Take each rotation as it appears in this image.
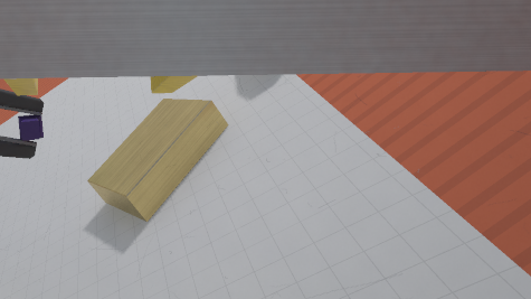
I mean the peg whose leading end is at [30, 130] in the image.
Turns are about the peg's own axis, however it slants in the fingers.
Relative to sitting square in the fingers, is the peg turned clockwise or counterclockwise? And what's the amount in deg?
16 degrees counterclockwise
